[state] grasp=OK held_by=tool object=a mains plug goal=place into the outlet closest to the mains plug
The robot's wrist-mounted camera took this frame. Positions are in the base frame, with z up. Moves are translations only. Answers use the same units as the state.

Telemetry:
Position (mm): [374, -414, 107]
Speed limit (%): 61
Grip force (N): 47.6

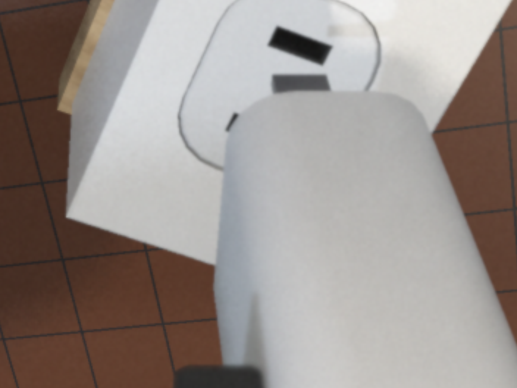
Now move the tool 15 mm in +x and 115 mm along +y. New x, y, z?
[389, -299, 107]
